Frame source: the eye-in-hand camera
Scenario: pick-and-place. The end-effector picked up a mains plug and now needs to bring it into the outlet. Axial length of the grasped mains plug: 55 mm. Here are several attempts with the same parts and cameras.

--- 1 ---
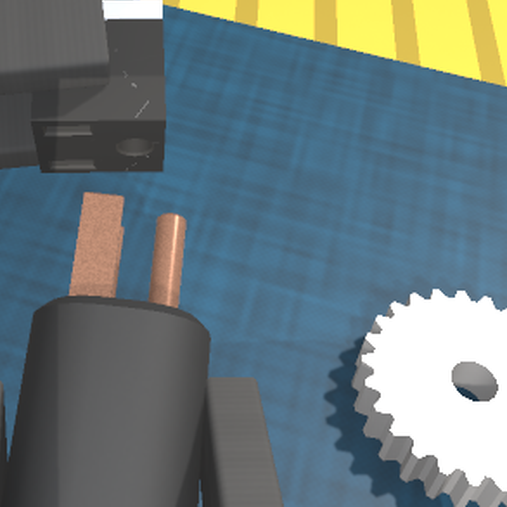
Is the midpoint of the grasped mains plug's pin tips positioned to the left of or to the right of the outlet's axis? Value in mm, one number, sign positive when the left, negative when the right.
-5.9

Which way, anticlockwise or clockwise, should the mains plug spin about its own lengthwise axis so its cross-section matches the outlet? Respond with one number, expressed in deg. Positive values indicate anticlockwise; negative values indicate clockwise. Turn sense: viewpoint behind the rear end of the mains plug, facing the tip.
0.8

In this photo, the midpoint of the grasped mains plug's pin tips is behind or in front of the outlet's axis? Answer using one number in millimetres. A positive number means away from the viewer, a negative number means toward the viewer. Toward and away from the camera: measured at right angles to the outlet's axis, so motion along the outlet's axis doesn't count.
0.3

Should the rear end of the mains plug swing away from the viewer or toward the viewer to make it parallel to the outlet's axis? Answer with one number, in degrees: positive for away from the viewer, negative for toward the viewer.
-0.3

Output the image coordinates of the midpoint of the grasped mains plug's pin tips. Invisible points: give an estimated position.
(136, 213)

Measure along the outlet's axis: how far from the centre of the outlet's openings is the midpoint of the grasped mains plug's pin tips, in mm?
11.9 mm

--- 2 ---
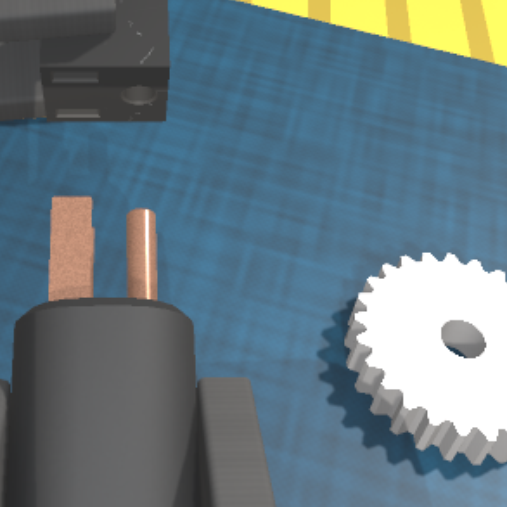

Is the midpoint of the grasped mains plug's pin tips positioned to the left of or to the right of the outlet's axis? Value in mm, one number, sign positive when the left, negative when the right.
0.0

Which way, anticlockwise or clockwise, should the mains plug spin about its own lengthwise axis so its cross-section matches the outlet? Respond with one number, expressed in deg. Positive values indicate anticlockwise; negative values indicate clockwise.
0.0

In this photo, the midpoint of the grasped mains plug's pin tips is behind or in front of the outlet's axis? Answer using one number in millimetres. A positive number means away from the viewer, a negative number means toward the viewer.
0.0

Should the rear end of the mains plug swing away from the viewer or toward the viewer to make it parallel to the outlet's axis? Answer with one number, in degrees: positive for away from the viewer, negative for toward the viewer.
0.0

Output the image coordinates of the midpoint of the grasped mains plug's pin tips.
(105, 212)

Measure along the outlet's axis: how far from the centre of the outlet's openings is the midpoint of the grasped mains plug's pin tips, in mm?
22.2 mm

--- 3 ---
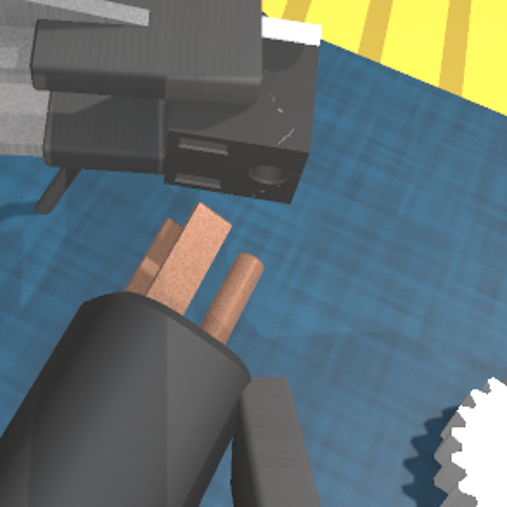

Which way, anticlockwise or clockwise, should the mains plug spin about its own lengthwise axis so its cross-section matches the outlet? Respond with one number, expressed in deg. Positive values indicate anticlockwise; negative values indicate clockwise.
22.6

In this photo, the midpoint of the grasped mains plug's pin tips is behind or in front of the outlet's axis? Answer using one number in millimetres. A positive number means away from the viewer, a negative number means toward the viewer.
6.5

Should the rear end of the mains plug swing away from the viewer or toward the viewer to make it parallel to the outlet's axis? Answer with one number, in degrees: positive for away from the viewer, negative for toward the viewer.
1.1

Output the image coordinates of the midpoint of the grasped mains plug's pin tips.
(223, 238)

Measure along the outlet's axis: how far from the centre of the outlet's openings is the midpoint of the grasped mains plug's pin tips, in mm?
9.5 mm

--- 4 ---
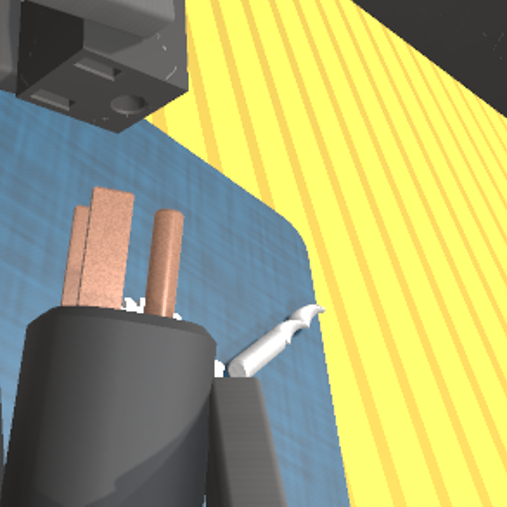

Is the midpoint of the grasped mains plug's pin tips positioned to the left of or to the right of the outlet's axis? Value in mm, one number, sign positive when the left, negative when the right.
-5.2

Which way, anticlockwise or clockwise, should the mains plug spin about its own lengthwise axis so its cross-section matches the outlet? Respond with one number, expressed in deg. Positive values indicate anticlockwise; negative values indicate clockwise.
-22.2

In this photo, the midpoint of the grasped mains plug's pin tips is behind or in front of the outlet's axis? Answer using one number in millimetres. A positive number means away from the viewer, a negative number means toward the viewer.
1.5

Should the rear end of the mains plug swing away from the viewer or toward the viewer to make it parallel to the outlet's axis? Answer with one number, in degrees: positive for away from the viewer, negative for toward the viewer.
-8.4

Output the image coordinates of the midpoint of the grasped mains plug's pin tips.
(134, 205)

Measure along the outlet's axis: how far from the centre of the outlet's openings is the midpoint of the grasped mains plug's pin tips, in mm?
19.6 mm

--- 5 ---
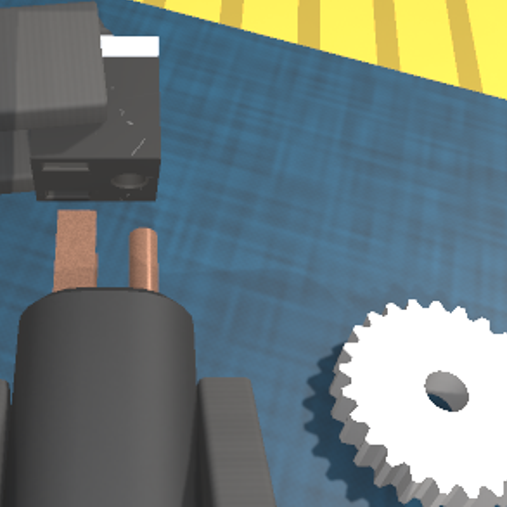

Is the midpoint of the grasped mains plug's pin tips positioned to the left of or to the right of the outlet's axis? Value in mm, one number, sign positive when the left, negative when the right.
-2.2

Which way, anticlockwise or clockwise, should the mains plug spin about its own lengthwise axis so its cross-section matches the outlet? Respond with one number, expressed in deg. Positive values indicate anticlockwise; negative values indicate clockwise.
-0.9

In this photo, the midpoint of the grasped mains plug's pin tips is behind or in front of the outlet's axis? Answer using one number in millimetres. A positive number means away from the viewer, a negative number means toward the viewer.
0.4

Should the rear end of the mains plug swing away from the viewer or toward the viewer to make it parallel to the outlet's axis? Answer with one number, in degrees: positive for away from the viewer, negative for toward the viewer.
15.0

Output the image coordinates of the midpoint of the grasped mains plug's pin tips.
(108, 233)

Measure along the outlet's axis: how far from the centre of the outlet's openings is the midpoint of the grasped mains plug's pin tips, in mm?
9.5 mm

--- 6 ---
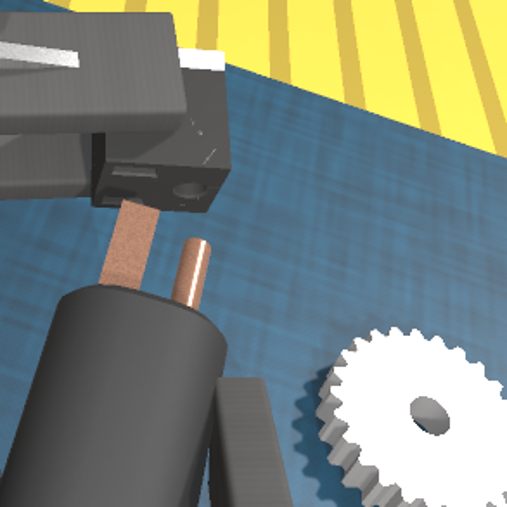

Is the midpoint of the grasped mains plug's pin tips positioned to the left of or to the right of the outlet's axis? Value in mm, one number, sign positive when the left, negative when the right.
-0.8

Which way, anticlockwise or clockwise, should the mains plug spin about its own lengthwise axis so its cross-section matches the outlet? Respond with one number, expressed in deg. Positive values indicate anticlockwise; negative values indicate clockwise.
-1.5

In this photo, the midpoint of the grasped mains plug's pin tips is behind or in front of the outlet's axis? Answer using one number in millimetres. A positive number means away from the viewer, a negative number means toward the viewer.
-3.9

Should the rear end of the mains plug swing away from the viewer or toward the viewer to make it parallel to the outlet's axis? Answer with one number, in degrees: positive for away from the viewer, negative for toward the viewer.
11.1

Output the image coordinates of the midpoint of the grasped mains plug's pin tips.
(164, 234)

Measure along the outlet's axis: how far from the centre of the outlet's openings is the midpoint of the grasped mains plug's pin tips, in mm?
10.1 mm

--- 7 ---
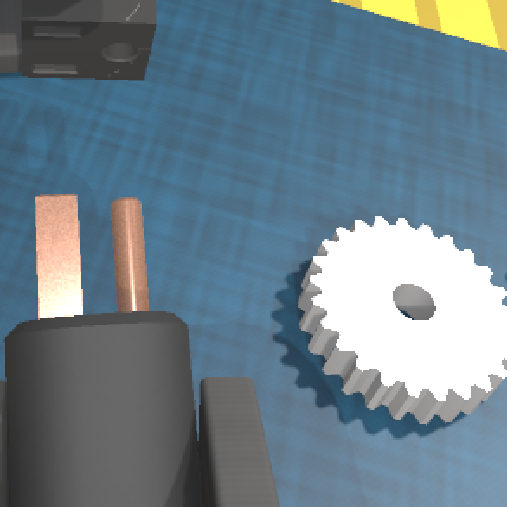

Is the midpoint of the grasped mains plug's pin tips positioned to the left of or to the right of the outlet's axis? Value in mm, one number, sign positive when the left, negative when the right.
-0.3

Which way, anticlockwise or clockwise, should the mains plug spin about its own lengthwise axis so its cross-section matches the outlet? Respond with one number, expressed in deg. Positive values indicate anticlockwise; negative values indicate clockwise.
-2.1

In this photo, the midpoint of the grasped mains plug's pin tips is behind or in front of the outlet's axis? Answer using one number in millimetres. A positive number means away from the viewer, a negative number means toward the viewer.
0.0

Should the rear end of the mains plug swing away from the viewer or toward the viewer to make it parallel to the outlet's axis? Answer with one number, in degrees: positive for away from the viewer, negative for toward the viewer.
-8.7

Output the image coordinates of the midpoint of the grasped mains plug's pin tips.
(88, 202)

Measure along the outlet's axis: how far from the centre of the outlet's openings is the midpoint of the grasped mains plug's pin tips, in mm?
27.3 mm
